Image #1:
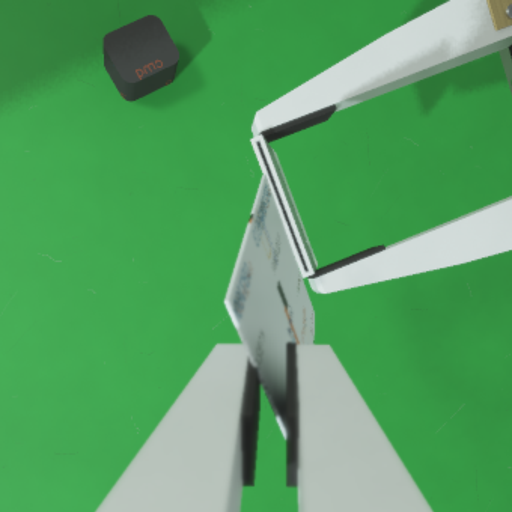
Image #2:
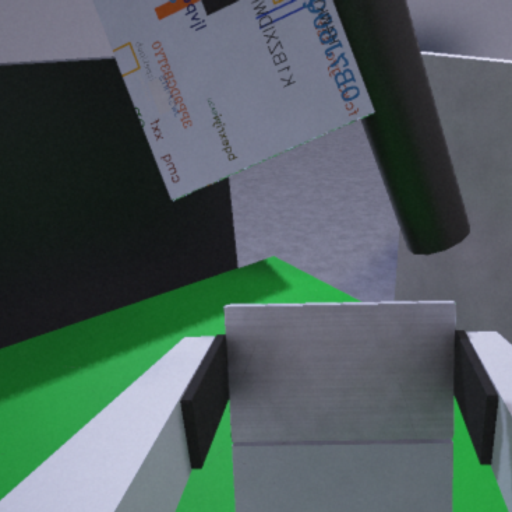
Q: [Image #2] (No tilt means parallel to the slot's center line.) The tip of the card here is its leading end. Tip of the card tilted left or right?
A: Right
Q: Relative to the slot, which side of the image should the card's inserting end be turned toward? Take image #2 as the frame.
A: Left
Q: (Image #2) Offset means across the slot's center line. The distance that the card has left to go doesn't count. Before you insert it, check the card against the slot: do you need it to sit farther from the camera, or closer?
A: Closer
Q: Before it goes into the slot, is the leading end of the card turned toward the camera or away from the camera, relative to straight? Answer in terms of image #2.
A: toward
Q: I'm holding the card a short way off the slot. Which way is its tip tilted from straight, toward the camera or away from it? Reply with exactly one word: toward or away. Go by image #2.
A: toward
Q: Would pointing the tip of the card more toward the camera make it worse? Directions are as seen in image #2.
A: Yes
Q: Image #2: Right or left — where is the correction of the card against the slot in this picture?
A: Right
